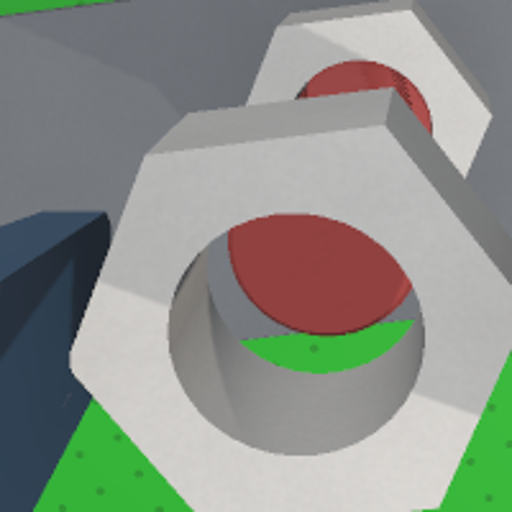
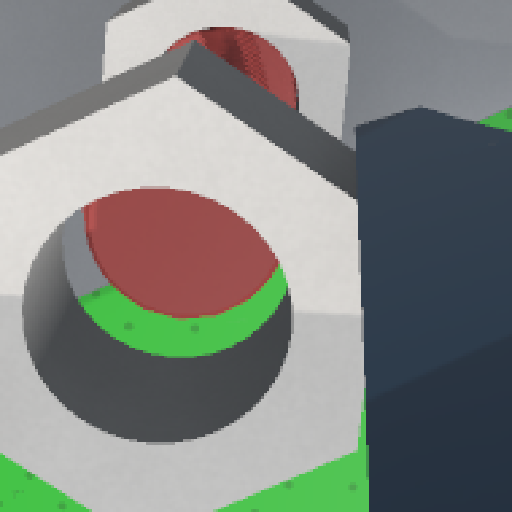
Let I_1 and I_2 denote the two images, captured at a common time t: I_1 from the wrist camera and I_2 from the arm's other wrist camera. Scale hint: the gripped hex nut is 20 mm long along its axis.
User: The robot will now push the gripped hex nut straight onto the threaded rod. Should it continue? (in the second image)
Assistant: Yes. It's lined up and straight, so slide it straight on.

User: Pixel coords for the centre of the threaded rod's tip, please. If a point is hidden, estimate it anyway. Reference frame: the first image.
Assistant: (325, 245)

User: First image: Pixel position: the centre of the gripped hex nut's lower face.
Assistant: (317, 269)

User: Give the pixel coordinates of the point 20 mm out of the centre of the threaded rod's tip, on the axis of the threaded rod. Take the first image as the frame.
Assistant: (307, 302)

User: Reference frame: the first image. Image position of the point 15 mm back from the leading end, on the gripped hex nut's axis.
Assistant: (302, 317)

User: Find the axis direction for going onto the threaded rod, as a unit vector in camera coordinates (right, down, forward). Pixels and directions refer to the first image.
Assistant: [0.00, -0.21, 0.98]

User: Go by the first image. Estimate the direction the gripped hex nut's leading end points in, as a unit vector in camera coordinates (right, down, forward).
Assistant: [0.00, -0.22, 0.98]

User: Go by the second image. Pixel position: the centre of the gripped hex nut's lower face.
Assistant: (178, 248)

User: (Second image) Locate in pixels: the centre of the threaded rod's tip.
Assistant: (186, 222)

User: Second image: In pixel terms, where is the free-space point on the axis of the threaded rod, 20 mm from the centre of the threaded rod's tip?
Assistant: (168, 282)

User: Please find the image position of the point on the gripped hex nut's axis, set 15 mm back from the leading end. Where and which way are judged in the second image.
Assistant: (163, 297)

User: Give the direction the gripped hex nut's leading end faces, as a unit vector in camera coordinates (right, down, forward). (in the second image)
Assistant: [0.00, -0.21, 0.98]

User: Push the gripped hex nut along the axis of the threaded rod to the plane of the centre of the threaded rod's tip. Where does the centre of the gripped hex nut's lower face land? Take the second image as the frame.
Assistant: (186, 222)

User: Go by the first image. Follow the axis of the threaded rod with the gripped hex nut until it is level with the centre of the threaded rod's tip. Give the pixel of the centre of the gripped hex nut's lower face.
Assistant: (325, 245)
